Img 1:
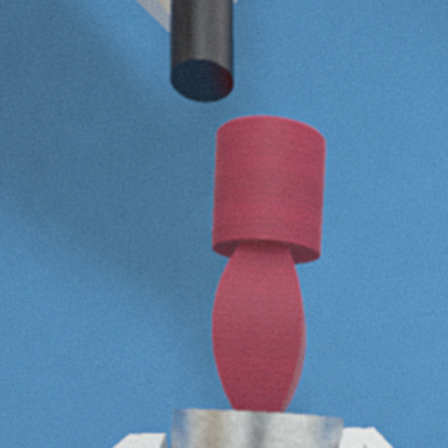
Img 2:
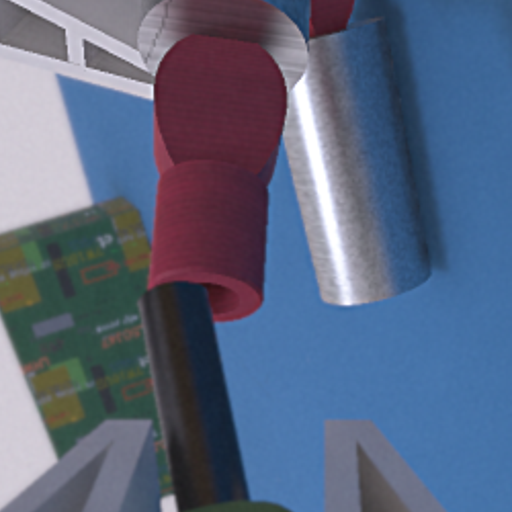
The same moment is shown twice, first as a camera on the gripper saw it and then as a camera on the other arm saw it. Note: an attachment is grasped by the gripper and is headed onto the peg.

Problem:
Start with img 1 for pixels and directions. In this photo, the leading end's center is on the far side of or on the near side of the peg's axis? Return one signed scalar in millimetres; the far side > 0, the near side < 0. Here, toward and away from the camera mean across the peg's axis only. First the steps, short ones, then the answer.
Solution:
Img 1: leading end at (271, 137), peg at (202, 81)
Img 2: leading end at (206, 298), peg at (173, 299)
Let g be the gap along the axis, d the offset away from img 1's camera, and s the offset to the right in img 1
s ≈ 6.5 mm
In img 1 it looks 4.2 mm out along the axis: 0.79 g + 0.61 d - 0.03 s = 4.2
In img 2 it looks 2.9 mm across the axis (right is positive): 1.0 d - 0.01 s = 2.9
Solving: g = 3.3 mm, d = 3.0 mm
So: 3.0
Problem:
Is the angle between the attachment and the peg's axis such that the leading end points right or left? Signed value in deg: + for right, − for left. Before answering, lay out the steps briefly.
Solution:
Leading end at (271, 137)
20 mm back along its center line: (262, 346)
If it were straight, that would be at (275, 334)
The difference has a component of 11.2 px left
At about 10.58 px/mm, that's 11.2 / 10.58 = 1.1 mm
Its back end leans asin(1.1 / 20) = 3° that way, so its leading end points right
So: 3
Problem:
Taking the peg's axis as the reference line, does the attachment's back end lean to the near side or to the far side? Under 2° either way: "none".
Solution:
Far side
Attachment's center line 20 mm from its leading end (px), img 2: (219, 111)
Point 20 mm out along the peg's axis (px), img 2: (135, 106)
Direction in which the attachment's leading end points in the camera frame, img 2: [-0.03, 0.96, -0.27]
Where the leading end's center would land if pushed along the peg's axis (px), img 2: (212, 330)
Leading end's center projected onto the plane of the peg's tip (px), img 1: (271, 106)
